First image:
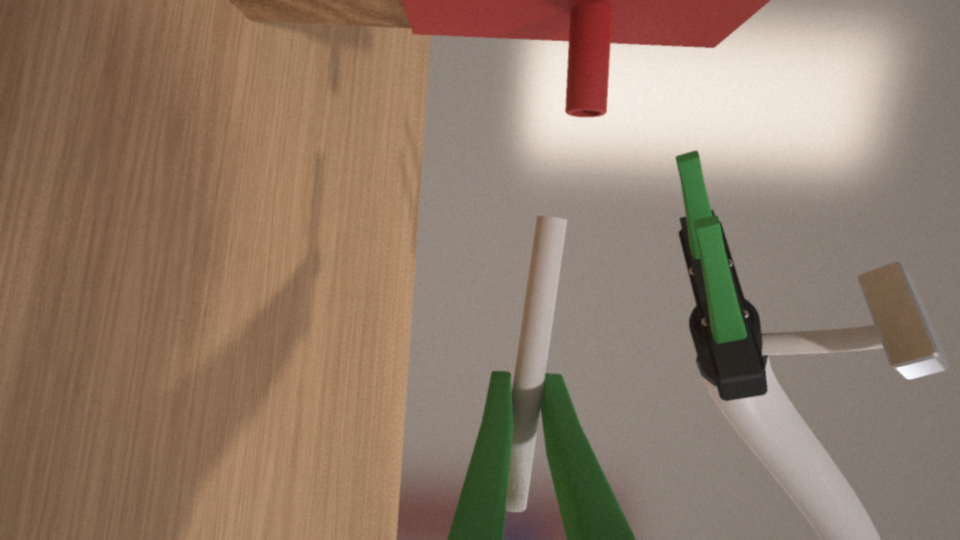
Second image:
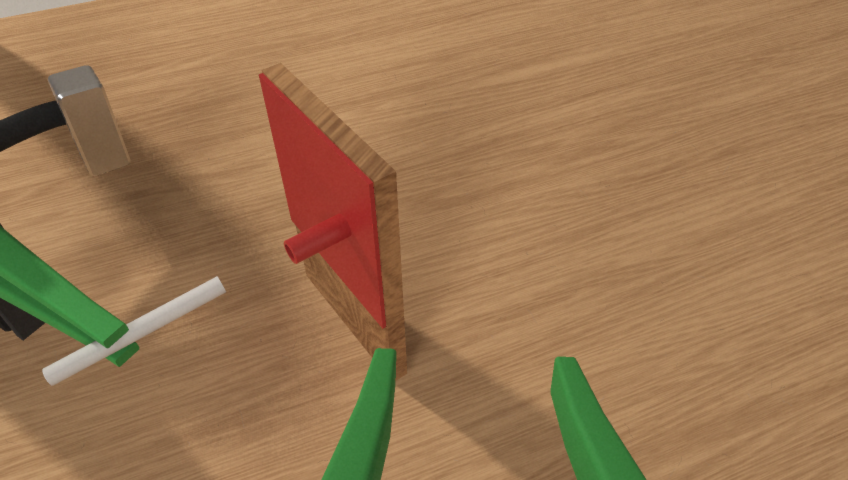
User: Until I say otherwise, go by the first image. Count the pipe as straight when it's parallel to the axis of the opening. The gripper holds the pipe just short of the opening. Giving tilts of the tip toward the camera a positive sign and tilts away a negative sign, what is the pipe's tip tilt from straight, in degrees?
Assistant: -4°

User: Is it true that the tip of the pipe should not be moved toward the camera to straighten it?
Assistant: No

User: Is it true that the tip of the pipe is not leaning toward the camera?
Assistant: Yes

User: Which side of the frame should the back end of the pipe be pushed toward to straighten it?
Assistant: Right

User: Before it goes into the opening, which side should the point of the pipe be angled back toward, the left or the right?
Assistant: It should be angled back toward the left.

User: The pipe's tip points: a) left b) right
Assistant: b

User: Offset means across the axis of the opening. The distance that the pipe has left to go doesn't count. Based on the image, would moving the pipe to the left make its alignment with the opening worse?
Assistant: Yes

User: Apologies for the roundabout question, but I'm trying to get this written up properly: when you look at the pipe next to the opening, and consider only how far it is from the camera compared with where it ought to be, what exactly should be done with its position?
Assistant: Move it farther from the camera

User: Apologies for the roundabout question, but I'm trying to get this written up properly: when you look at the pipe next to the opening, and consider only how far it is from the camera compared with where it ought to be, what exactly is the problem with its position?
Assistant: It's too close to the camera

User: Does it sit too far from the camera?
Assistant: No.
